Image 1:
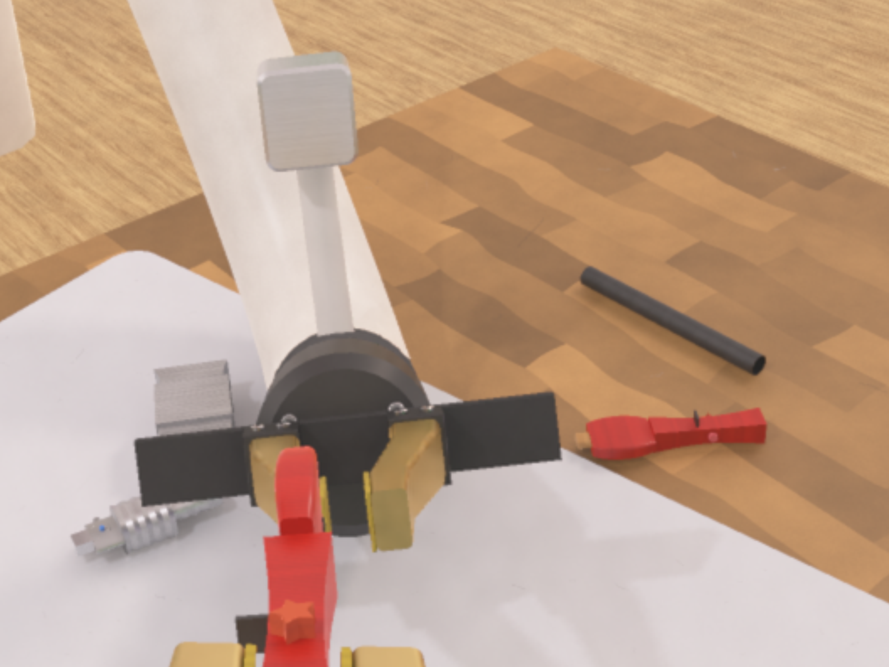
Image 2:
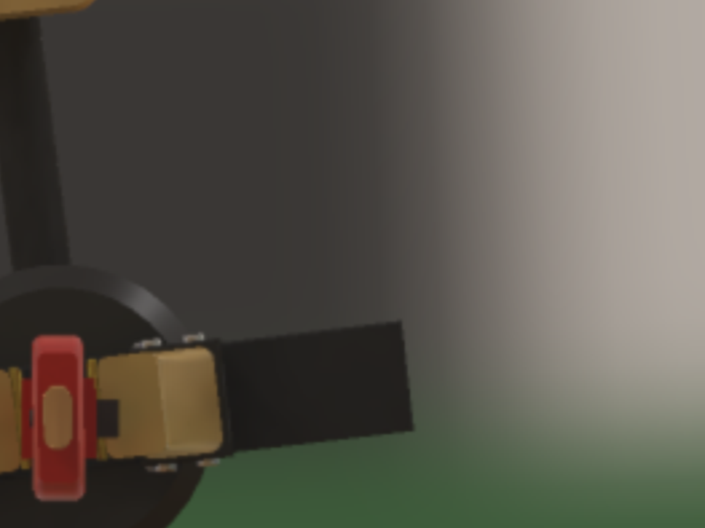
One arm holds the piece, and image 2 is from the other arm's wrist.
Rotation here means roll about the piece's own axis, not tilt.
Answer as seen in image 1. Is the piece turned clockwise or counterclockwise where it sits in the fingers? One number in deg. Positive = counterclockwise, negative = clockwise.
6.1
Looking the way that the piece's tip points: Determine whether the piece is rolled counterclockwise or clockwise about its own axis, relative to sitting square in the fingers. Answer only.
counterclockwise
